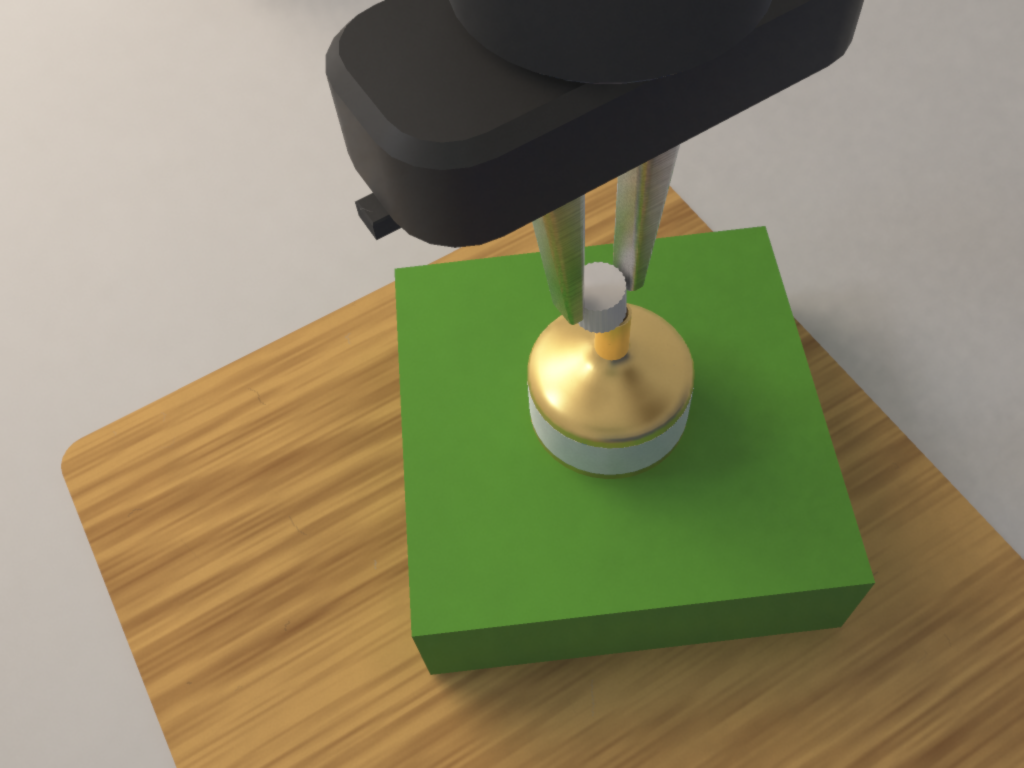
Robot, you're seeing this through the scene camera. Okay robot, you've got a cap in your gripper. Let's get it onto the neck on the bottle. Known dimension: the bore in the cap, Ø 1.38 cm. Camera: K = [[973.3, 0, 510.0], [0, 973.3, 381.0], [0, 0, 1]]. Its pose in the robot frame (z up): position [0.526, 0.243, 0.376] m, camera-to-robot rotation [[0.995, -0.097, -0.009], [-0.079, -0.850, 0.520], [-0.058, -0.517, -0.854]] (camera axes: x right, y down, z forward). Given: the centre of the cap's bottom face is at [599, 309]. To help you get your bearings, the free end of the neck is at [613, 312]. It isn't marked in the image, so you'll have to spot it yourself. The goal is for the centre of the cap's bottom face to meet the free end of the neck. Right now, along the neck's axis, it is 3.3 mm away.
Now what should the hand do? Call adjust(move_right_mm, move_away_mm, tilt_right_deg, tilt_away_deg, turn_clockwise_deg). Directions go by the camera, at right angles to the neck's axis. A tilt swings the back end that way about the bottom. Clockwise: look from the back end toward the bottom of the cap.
adjust(4.6, 1.4, 3, 7, 0)
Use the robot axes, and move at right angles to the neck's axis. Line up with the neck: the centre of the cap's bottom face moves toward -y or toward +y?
+y
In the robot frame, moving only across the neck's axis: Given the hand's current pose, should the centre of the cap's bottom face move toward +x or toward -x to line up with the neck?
+x
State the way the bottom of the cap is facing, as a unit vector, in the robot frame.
[0.07, 0.12, -0.99]
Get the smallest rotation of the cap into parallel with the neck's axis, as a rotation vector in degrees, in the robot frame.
[-7, 4, 0]
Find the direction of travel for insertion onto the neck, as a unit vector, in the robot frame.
[0.00, 0.00, -1.00]
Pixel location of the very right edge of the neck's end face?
[631, 312]
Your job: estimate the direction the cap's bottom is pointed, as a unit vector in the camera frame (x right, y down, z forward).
[0.12, 0.40, 0.91]
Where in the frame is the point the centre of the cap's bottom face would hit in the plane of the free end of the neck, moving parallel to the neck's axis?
[599, 315]
